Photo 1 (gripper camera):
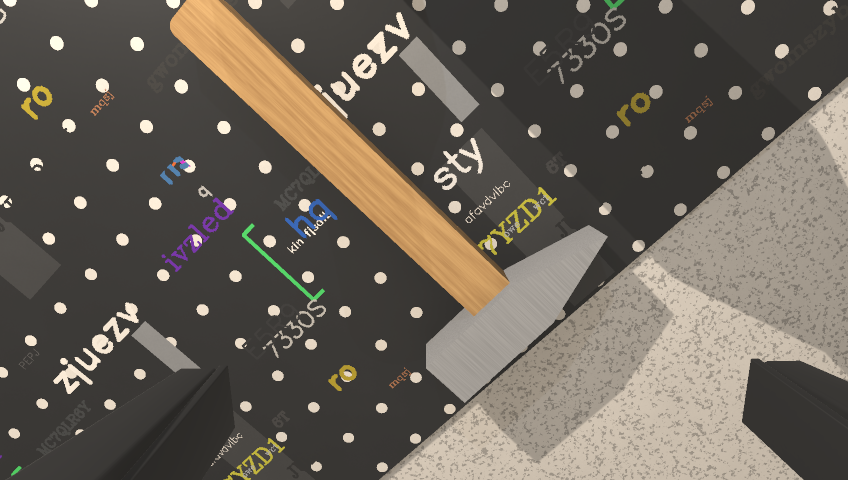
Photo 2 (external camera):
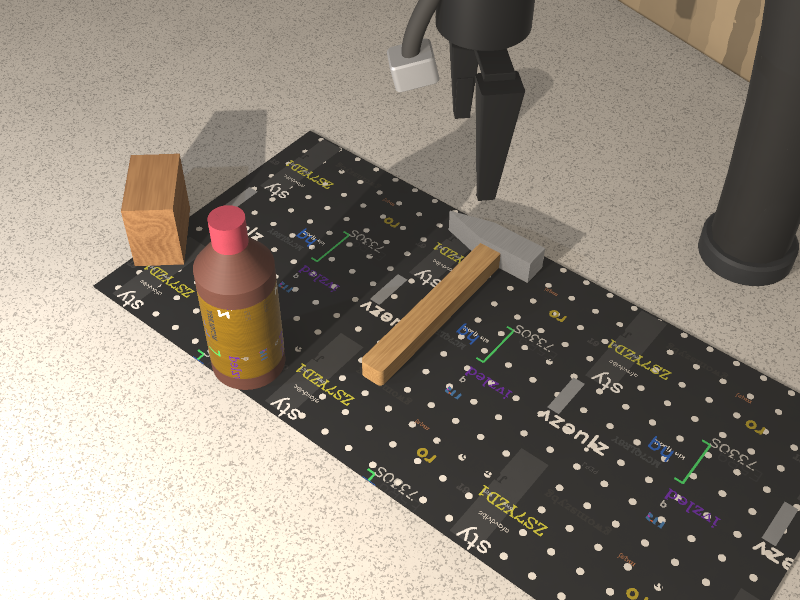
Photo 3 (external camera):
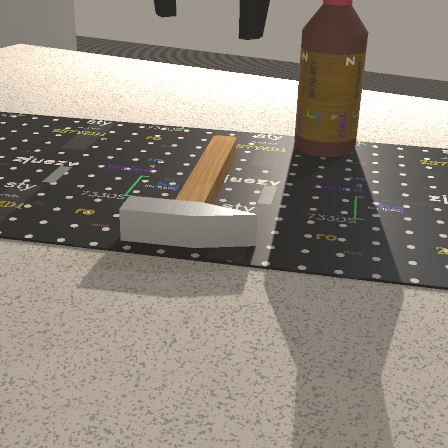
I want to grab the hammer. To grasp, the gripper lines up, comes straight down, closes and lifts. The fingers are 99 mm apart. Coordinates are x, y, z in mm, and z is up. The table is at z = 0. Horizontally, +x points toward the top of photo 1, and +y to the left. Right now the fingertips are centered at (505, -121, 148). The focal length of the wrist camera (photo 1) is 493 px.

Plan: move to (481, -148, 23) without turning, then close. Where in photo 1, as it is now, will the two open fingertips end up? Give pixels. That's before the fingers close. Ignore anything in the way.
(401, 296) and (621, 293)

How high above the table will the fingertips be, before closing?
23 mm

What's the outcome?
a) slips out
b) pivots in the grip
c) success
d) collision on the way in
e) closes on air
c
